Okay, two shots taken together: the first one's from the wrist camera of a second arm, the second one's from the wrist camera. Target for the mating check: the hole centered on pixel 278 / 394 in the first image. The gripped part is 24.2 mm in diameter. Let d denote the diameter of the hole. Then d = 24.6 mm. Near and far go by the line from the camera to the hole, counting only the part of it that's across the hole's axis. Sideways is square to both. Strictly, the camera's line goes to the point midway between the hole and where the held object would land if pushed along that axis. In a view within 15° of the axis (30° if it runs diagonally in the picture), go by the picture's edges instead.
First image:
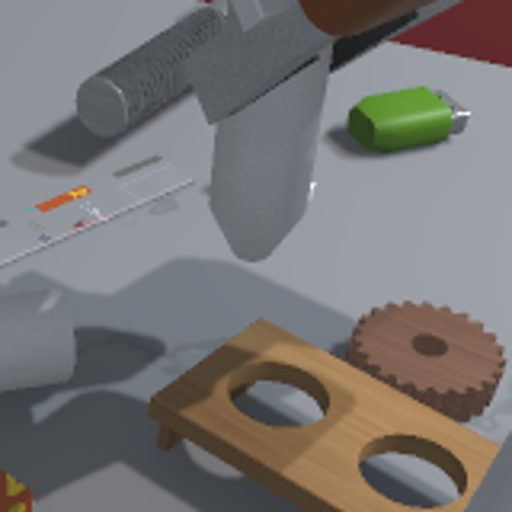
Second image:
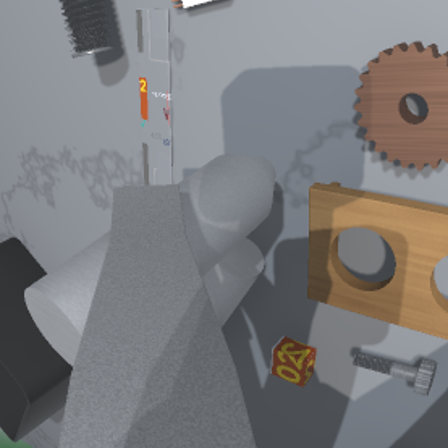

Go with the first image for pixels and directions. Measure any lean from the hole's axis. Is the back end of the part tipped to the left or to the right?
left

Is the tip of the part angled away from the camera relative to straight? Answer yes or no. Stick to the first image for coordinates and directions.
yes

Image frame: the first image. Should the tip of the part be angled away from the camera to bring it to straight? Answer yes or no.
no

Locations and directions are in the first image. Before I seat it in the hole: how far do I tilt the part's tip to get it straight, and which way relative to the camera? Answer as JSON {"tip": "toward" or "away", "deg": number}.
{"tip": "toward", "deg": 4.4}

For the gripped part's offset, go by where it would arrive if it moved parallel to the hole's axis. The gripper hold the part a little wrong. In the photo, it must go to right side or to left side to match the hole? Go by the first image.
Right side

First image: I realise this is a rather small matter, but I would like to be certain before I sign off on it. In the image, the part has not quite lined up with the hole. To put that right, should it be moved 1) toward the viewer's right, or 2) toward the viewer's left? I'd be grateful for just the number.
1

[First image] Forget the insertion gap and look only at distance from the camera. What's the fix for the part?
Move it toward the camera.

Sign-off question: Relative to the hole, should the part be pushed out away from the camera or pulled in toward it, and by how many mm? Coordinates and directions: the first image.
In toward the camera, 42.4 mm

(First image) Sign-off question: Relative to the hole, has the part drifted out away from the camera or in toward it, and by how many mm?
Out away from the camera, 42.4 mm
